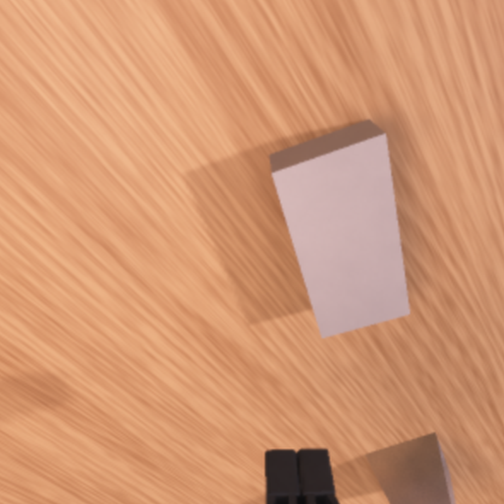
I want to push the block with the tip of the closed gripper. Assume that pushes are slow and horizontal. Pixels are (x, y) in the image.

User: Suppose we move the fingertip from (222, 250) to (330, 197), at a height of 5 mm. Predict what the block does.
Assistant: It slides, and turns clockwise by about 35° (seen from above).
